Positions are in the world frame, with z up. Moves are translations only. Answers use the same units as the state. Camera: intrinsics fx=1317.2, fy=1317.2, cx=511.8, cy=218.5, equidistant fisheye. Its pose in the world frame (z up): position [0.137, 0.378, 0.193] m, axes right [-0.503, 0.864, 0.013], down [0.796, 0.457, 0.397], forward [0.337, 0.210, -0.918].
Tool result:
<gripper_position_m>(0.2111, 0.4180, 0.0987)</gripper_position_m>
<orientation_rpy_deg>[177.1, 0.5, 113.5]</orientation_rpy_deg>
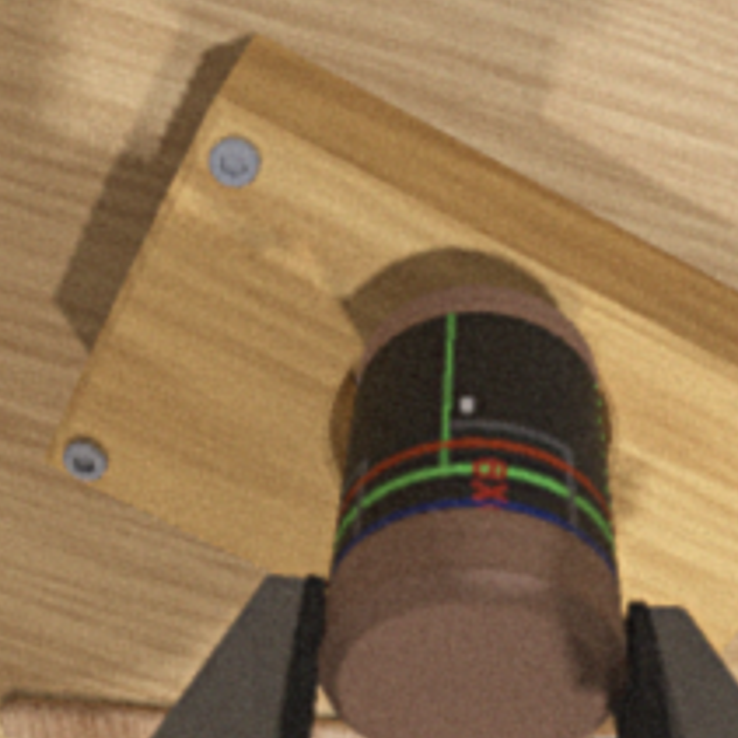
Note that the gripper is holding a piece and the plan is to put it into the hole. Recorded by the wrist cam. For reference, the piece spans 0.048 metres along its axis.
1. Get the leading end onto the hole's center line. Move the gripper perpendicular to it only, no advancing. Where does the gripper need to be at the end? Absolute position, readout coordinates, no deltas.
(0.2252, 0.4247, 0.0987)

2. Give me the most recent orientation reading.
[177.1, 0.5, 113.5]
